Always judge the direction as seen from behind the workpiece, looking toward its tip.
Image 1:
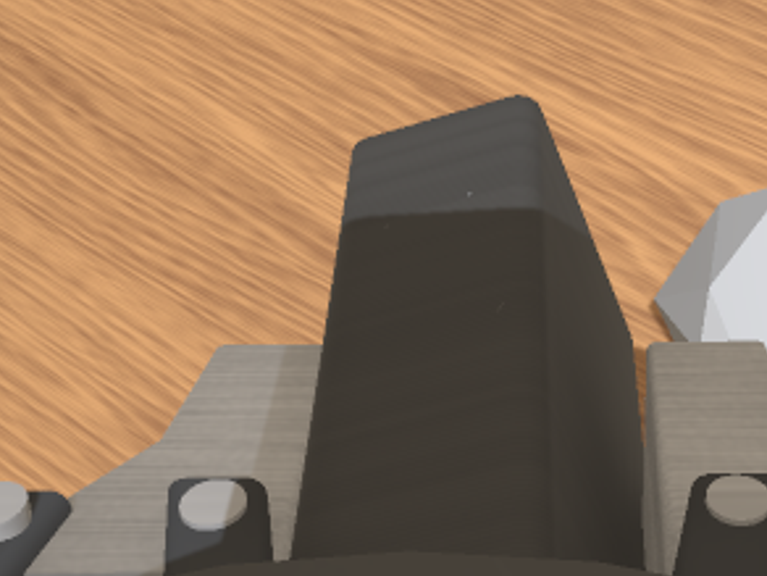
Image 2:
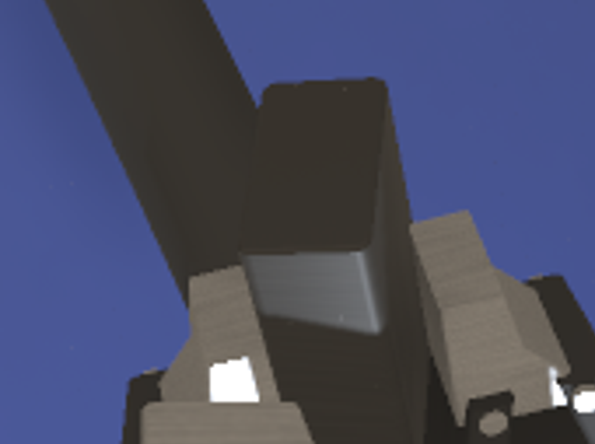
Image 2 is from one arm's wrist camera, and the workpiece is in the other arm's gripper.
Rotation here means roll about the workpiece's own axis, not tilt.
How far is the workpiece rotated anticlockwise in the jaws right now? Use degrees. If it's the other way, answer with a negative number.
+18

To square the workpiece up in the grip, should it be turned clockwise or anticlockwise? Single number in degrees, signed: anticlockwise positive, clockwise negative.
-18
